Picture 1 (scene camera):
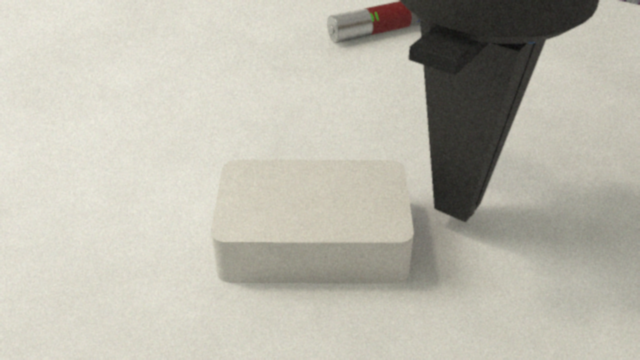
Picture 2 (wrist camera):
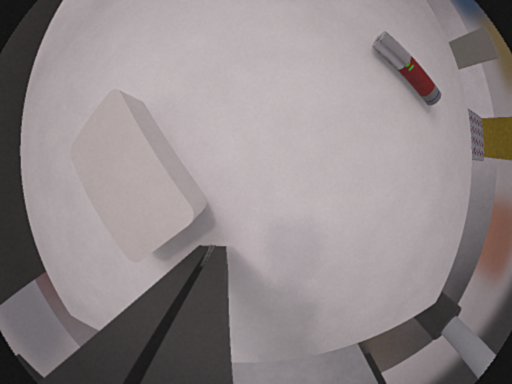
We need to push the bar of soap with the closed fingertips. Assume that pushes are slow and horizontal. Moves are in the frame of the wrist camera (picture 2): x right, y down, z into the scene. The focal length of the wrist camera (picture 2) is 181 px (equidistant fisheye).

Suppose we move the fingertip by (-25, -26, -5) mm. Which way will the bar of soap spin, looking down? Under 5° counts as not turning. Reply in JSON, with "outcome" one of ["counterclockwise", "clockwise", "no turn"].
{"outcome": "no turn"}

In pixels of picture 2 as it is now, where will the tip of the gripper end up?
(168, 212)
